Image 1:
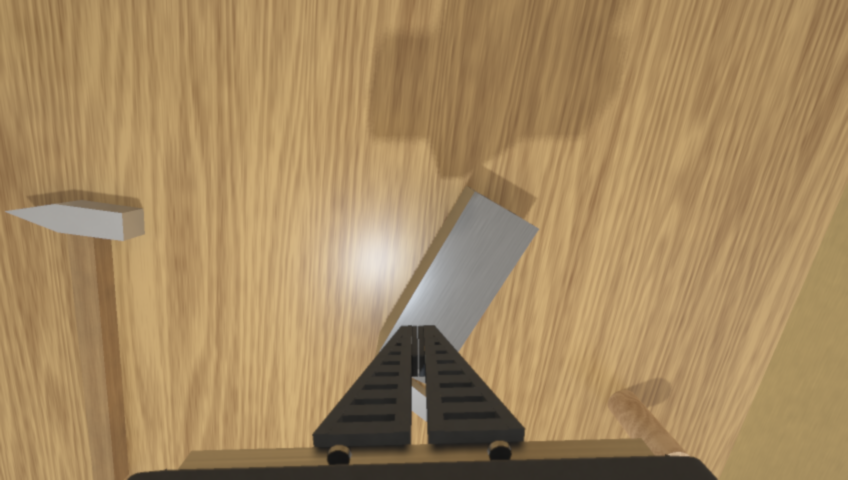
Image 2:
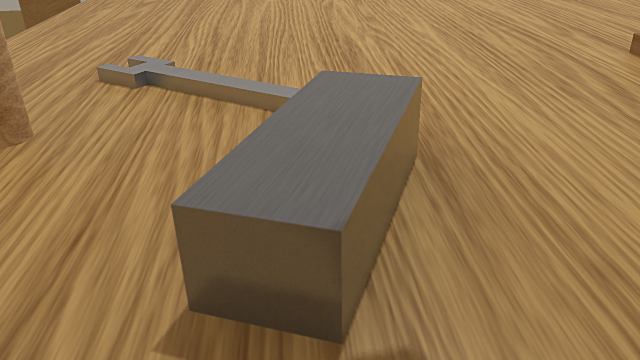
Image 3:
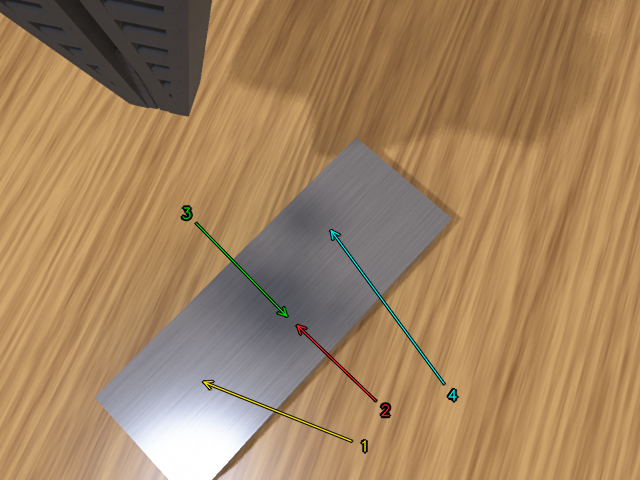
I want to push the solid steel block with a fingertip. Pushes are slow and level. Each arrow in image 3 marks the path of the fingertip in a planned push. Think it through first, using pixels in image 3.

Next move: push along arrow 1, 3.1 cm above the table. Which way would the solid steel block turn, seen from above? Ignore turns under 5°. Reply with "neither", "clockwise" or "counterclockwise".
Center of mass: (283, 311)
Path: (351, 441) to (204, 382)
Looking along the push, its line passes 3.7 cm left of the center of mass.
Pushing on the left turns it clockwise.
Answer: clockwise
